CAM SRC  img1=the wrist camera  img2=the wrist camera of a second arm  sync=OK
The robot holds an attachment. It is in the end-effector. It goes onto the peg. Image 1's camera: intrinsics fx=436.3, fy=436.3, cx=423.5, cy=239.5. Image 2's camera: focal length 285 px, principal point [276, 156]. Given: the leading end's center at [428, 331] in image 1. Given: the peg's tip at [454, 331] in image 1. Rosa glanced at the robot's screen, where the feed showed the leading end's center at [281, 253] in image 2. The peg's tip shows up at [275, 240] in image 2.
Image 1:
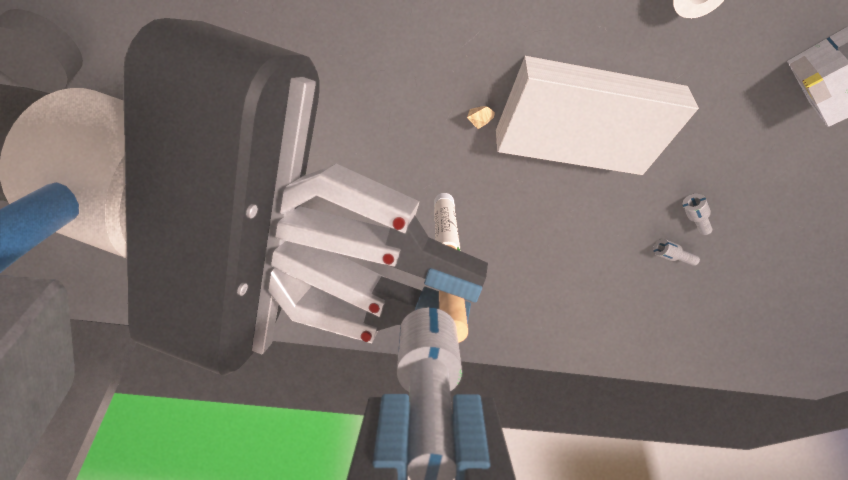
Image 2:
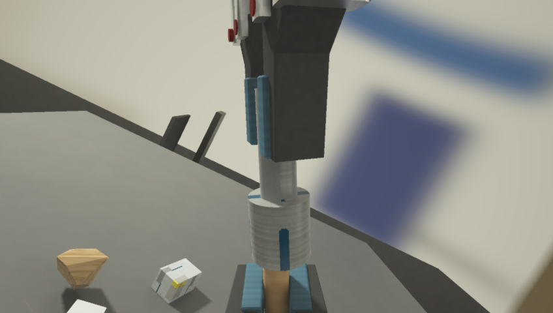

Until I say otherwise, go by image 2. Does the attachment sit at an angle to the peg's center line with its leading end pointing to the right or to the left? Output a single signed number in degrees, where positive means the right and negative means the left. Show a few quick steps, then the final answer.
Leading end at [281, 253]
30 mm back along its center line: [277, 168]
If it were straight, that would be at [279, 168]
The difference has a component of 1.4 px to the left
At about 3.18 px/mm, that's 1.4 / 3.18 = 0.4 mm
Its rear end leans asin(0.4 / 30) = 1° that way, so its leading end points to the right
So: 1
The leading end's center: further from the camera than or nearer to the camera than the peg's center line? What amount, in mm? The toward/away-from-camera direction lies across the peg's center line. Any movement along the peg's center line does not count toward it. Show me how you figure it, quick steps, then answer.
Image 2: leading end at [281, 253], peg at [275, 240]
Image 1: leading end at [428, 331], peg at [454, 331]
Let g be the gap along the axis, d the offset away from image 2's camera, and s the offset to the right in image 2
s ≈ 2.0 mm
In image 2 it looks -4.2 mm out along the axis: 0.86 g + 0.51 d - 0.01 s = -4.2
In image 1 it looks -9.0 mm across the axis (right is positive): 0.93 d - 0.36 s = -9.0
Solving: g = 0.4 mm, d = -8.9 mm
So: Nearer, 8.9 mm
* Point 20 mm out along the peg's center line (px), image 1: [457, 371]
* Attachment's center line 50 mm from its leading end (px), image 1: [431, 454]
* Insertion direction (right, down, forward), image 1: [0.01, -0.43, 0.90]
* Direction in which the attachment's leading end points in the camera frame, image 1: [-0.01, -0.42, 0.91]
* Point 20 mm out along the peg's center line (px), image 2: [273, 189]
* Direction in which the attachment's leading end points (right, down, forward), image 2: [0.04, 0.97, 0.22]
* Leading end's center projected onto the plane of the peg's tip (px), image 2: [281, 254]
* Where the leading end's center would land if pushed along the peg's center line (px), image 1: [428, 330]
